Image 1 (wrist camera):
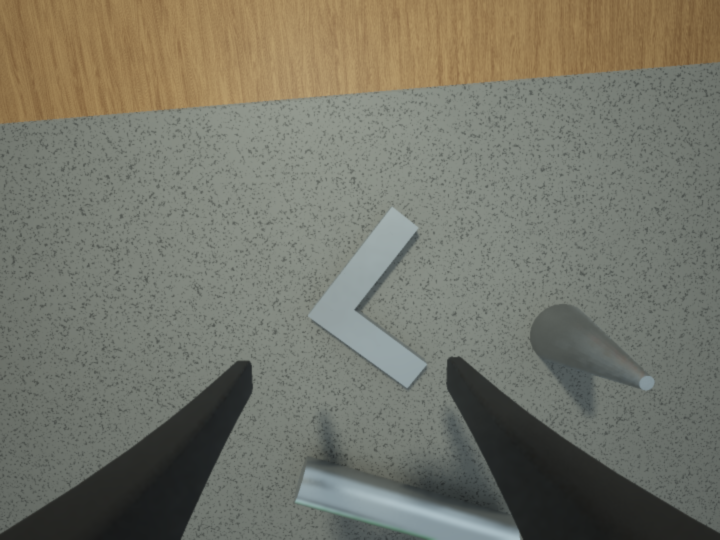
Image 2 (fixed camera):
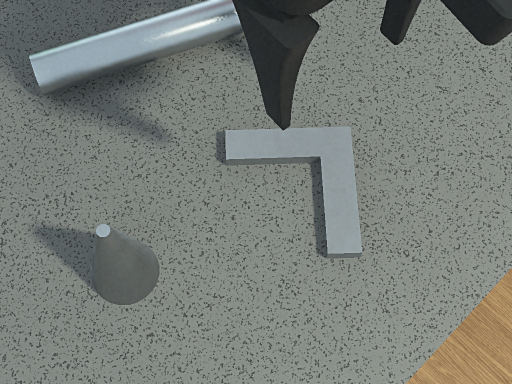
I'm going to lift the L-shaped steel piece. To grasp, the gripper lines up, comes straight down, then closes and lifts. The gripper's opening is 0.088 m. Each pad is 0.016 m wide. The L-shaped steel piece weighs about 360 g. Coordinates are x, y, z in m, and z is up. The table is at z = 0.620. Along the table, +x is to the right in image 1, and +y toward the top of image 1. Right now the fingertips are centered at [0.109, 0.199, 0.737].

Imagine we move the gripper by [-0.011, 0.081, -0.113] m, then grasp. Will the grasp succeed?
No
